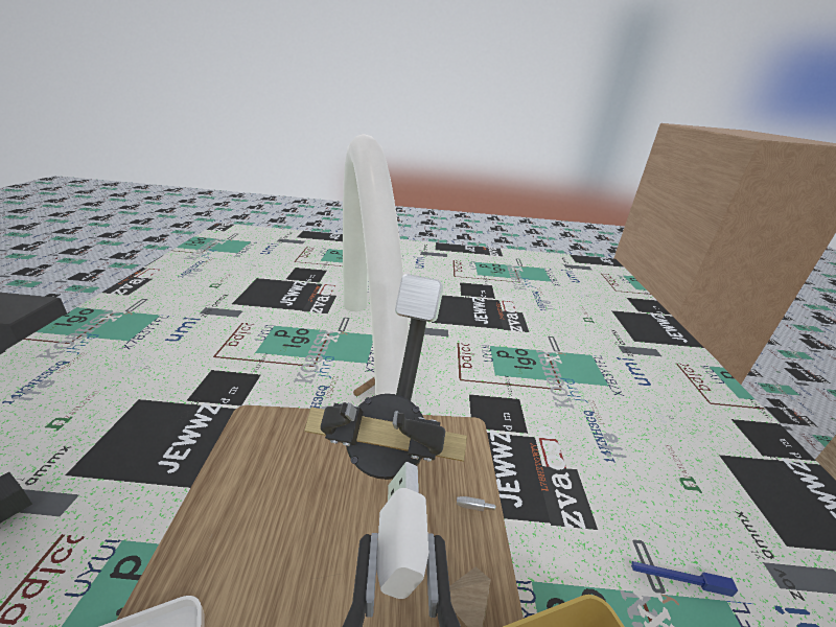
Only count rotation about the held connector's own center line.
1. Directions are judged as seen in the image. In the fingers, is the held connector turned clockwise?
yes

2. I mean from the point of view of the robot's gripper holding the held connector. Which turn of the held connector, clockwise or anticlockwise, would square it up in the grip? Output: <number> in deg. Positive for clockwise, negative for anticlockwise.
-28

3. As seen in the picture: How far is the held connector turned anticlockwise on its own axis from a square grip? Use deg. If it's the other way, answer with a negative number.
-28

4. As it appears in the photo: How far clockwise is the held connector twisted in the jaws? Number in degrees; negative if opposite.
28
